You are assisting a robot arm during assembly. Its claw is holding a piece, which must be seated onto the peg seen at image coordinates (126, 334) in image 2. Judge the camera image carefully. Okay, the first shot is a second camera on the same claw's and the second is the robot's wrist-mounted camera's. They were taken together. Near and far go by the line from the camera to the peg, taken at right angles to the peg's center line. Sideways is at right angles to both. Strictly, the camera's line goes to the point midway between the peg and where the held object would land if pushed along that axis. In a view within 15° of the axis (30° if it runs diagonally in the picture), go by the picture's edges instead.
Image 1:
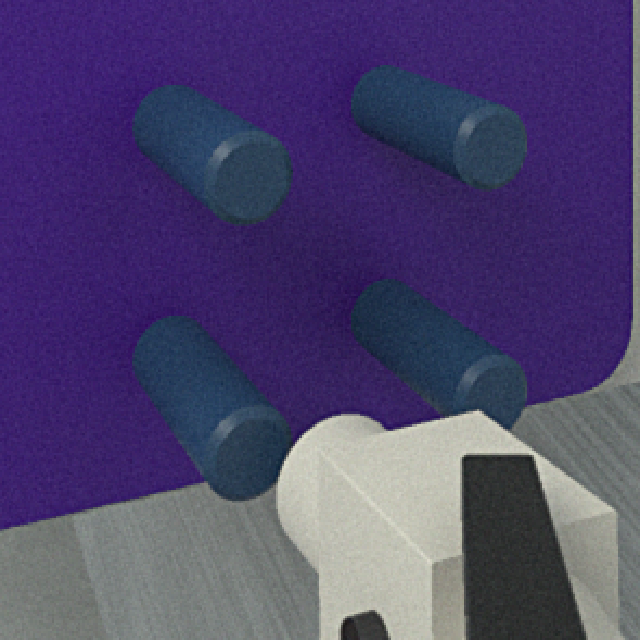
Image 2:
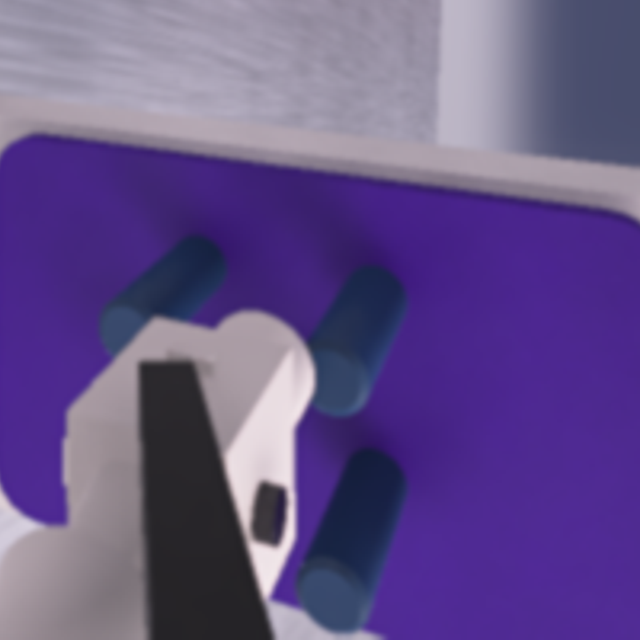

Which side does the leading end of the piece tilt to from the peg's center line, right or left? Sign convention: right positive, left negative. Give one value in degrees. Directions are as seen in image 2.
-1
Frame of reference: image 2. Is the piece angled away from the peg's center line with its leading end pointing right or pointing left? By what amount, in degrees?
Left, 1°
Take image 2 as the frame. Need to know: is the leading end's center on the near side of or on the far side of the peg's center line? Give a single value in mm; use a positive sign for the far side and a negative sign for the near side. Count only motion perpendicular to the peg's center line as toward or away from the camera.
-16.3
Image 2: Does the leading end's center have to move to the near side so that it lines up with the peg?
No
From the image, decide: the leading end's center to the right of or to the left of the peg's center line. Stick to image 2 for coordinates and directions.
Right
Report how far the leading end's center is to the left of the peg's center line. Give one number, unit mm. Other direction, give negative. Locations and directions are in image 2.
-16.7
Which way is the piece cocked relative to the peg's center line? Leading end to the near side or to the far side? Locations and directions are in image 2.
Near side
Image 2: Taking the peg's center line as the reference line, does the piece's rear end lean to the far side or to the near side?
Far side
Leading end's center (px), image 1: [338, 482]
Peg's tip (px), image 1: [495, 401]
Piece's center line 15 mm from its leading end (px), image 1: [397, 544]
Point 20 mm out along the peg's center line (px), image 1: [588, 473]
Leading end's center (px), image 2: [261, 364]
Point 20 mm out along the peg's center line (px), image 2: [64, 394]
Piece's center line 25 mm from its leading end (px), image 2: [196, 463]
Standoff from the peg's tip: 4.8 mm
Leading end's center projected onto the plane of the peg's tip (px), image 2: [271, 349]
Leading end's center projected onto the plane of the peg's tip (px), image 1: [321, 463]
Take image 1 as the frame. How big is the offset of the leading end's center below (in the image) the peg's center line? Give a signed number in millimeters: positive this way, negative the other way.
18.4
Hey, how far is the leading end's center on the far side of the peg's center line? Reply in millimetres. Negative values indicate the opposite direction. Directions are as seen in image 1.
-14.3
